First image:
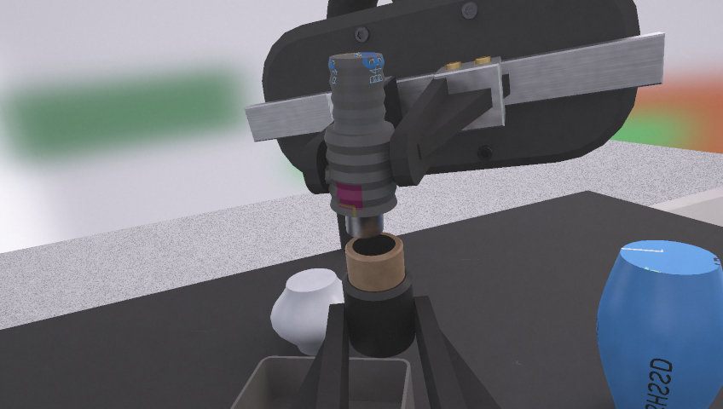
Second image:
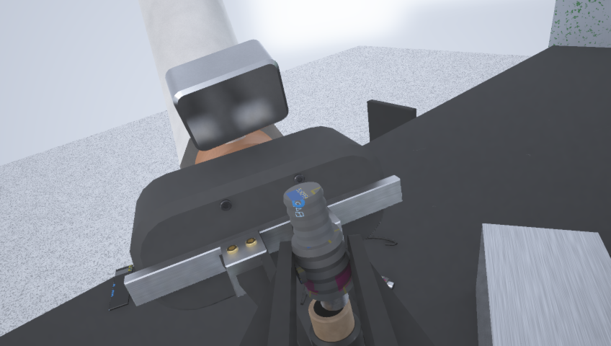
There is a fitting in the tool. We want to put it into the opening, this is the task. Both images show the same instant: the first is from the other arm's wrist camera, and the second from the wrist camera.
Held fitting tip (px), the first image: x=365, y=229
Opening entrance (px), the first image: x=373, y=244
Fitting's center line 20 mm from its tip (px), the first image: x=360, y=134
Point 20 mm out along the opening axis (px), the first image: x=365, y=149
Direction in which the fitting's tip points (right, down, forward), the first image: [0.05, 0.91, 0.42]
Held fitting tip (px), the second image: x=335, y=300
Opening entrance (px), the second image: x=328, y=305
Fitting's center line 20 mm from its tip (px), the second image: x=316, y=239
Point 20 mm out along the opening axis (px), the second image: x=313, y=245
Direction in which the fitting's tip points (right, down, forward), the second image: [0.26, 0.89, 0.37]
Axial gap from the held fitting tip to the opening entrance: 2.4 mm
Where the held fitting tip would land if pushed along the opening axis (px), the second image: x=336, y=307
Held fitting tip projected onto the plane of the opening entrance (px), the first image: x=366, y=240

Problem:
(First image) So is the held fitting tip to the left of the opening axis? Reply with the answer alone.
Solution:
Yes

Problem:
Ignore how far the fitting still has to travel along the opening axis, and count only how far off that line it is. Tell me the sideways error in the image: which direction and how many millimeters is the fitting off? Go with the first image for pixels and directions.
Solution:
Left, 1.5 mm

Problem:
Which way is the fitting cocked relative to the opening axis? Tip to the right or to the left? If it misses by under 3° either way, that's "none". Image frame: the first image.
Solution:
none

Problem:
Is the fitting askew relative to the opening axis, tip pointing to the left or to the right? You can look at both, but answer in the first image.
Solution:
Left

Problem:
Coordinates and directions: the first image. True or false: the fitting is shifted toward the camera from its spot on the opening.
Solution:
False

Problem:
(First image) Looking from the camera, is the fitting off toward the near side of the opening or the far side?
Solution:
Far side
